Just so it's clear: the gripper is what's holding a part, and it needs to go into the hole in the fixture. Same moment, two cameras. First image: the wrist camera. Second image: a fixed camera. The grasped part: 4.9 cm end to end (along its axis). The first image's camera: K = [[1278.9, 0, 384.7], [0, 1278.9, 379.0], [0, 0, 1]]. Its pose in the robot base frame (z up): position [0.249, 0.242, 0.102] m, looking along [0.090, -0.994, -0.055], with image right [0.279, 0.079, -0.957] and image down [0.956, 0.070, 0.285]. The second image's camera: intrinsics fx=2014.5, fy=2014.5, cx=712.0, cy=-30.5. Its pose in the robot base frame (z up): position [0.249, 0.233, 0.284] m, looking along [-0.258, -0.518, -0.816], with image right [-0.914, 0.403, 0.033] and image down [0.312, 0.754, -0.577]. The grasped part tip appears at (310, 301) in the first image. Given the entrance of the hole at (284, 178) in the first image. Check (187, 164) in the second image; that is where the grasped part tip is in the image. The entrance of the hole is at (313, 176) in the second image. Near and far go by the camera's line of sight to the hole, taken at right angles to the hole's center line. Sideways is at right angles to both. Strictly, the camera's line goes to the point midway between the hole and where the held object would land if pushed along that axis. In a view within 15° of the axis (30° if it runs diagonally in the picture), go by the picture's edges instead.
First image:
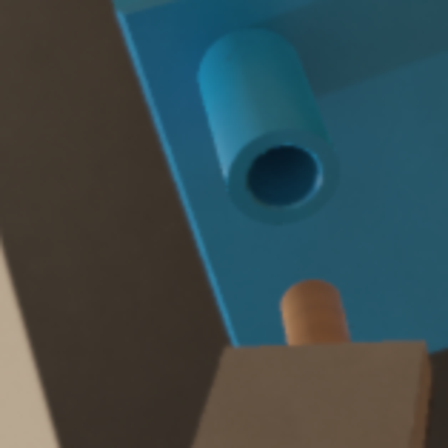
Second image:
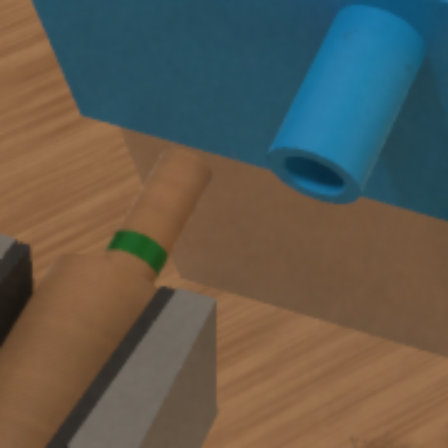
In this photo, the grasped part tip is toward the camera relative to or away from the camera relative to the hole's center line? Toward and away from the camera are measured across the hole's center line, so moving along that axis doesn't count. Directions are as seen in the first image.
Away
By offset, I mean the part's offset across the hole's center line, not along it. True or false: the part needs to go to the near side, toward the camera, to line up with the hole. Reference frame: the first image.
True
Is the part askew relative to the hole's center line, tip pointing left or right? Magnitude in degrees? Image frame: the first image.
Right, 4°
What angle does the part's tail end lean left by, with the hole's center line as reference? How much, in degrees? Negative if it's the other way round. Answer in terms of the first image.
4
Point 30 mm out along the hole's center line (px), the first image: (358, 403)
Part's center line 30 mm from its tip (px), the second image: (45, 415)
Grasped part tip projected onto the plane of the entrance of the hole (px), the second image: (200, 140)
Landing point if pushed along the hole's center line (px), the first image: (304, 281)
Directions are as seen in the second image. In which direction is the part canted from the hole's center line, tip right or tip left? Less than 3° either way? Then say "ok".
ok
